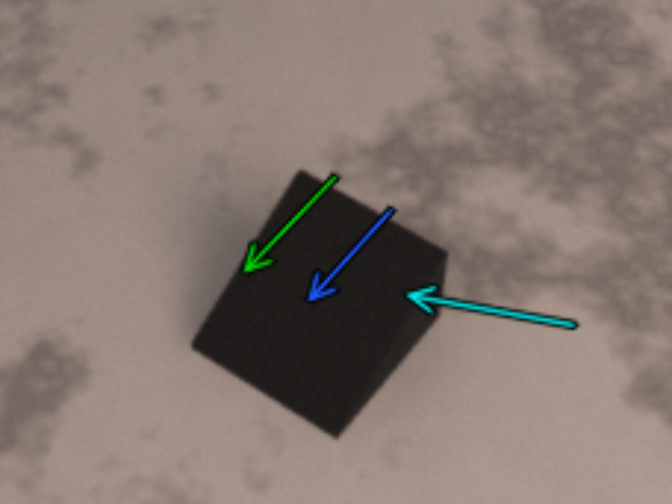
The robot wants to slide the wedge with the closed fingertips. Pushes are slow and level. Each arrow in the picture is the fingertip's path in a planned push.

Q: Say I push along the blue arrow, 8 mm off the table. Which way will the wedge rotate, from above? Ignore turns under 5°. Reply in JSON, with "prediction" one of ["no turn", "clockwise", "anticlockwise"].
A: {"prediction": "anticlockwise"}
